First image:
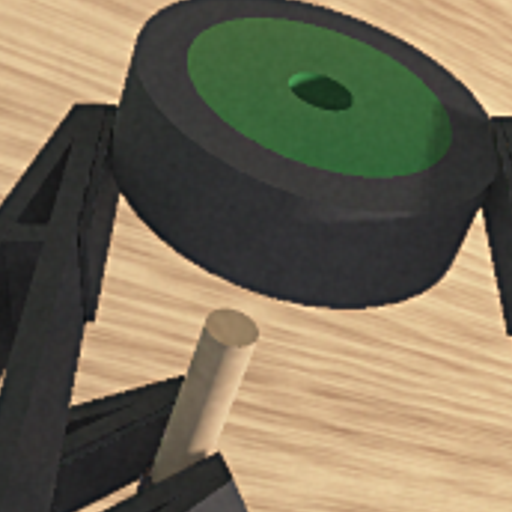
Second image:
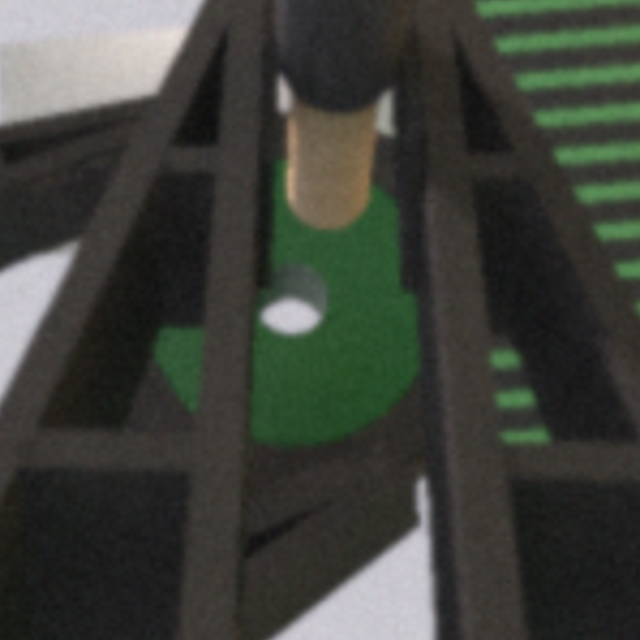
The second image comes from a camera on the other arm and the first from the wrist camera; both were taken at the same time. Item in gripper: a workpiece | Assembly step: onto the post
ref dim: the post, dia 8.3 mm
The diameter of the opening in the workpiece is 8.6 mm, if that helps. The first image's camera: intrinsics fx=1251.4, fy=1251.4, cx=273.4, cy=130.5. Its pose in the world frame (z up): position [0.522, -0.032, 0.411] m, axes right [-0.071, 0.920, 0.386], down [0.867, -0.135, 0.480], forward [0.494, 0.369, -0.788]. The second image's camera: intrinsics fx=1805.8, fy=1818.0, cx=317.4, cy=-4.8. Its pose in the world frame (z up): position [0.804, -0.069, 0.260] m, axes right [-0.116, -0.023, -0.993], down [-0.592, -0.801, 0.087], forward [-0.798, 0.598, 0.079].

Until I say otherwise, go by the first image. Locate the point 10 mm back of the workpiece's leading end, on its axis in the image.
[308, 126]
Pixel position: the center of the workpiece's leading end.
[285, 187]
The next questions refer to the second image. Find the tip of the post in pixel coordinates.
[327, 191]
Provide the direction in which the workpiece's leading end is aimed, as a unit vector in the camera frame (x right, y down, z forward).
[0.02, -0.44, -0.90]
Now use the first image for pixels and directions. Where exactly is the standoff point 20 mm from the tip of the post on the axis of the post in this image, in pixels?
[271, 224]
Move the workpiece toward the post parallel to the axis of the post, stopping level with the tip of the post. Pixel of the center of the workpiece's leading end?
[225, 345]
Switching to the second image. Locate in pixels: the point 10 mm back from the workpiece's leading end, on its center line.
[290, 321]
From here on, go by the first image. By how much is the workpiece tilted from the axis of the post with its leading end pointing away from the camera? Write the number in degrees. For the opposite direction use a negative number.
0
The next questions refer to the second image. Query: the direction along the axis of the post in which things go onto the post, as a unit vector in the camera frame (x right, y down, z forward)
[0.02, -0.44, -0.90]
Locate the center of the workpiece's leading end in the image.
[291, 297]
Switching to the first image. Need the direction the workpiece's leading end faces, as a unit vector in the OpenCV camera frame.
[-0.29, 0.80, 0.52]
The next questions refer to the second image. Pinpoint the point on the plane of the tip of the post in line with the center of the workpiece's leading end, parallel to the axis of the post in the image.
[294, 214]
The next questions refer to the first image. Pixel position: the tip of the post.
[232, 327]
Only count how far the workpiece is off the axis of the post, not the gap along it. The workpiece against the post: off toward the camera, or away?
toward the camera
